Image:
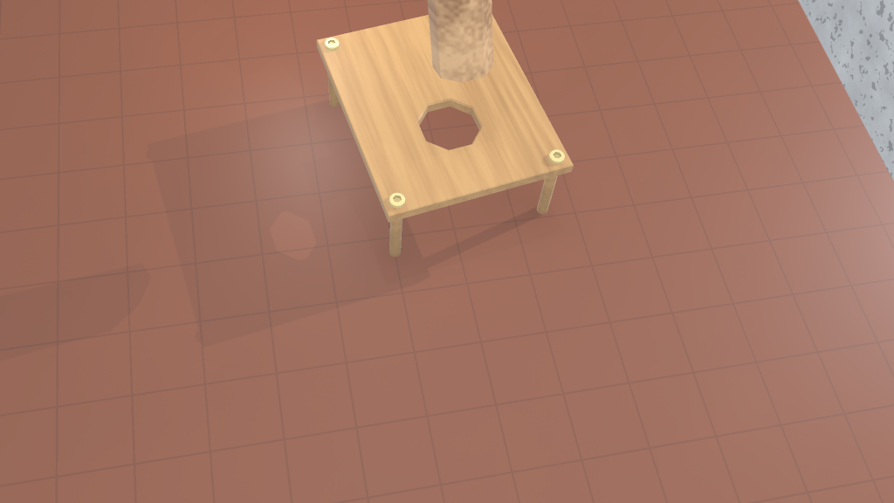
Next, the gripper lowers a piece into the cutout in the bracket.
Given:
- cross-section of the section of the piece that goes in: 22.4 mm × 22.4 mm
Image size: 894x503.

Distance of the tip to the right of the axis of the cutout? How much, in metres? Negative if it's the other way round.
0.0027
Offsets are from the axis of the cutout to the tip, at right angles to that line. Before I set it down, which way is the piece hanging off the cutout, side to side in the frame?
Right
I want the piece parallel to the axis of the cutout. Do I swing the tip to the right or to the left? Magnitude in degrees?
Left, 8.6°
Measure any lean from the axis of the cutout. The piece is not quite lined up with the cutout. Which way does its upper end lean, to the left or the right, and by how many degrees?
To the left, 8.6°
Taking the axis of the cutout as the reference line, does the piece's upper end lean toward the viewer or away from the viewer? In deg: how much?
Away, 16.0°
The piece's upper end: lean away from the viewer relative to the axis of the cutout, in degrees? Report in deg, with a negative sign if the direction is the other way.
16.0
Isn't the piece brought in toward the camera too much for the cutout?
No
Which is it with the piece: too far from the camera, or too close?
Too far from the camera, 4.0 mm.
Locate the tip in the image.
(463, 66)
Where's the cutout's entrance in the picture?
(449, 123)
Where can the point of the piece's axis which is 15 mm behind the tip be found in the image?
(461, 32)
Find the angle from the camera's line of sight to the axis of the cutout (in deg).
38.9°
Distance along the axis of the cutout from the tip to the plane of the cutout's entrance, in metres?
0.0321 m
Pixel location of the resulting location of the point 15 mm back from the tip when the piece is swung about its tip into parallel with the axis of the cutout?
(466, 39)
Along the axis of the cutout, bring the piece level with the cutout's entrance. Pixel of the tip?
(456, 117)
